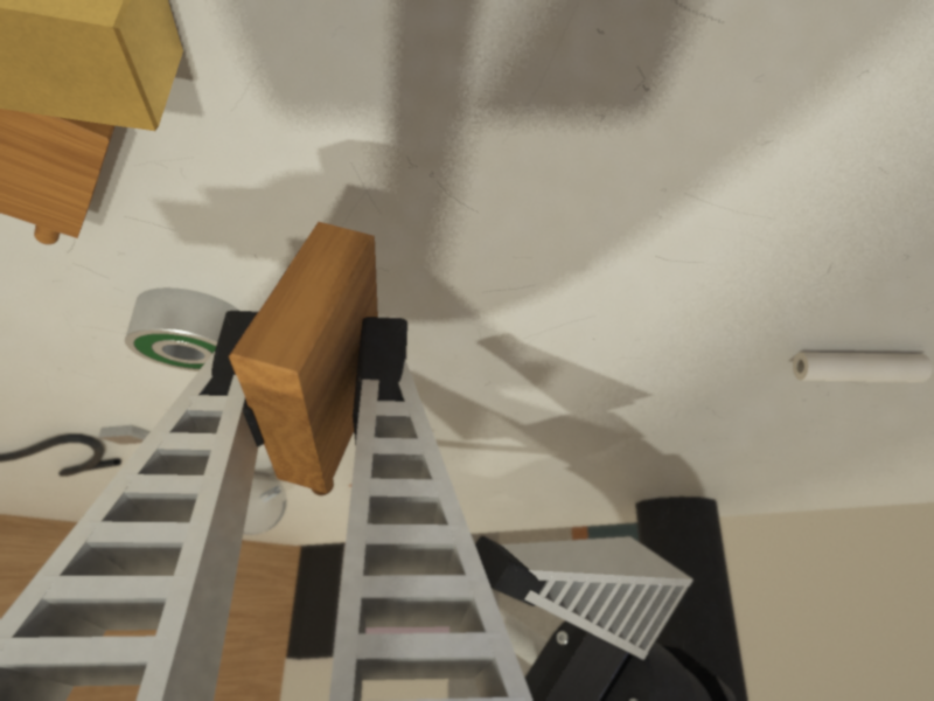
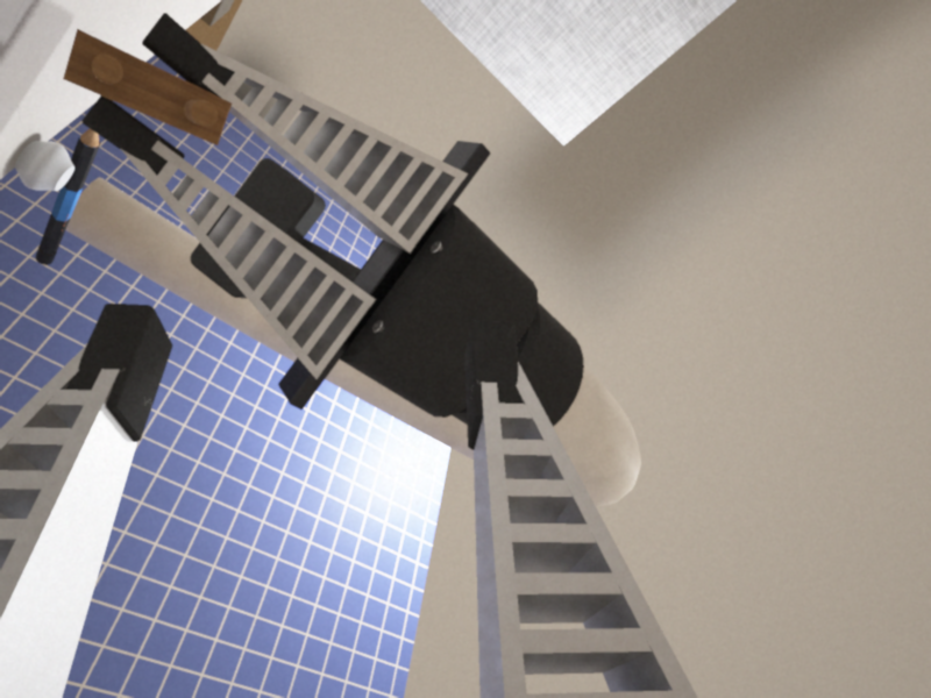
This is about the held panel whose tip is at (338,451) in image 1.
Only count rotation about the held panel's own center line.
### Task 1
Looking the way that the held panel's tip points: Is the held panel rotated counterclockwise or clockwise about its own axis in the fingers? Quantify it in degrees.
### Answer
Clockwise, 16 degrees
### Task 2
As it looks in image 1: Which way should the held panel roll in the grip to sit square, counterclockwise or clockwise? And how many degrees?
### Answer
Counterclockwise, 16 degrees
